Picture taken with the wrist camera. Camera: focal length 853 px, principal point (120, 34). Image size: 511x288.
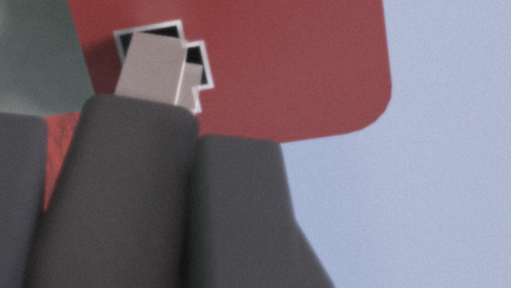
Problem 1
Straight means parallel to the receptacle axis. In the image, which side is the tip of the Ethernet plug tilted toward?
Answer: Right
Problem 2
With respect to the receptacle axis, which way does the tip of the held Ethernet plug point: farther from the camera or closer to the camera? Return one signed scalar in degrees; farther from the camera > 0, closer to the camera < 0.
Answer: -4
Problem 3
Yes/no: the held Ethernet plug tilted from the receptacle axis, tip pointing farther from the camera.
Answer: no
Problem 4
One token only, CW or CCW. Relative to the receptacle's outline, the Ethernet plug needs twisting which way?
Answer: CCW
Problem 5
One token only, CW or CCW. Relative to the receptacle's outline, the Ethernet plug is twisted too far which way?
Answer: CW
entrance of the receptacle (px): (158, 72)
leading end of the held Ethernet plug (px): (156, 74)
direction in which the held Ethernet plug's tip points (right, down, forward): [0.17, -0.51, 0.84]
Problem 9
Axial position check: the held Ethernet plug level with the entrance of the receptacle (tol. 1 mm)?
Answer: yes
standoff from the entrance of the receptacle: 0.8 mm
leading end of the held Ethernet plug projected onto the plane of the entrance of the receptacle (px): (157, 70)
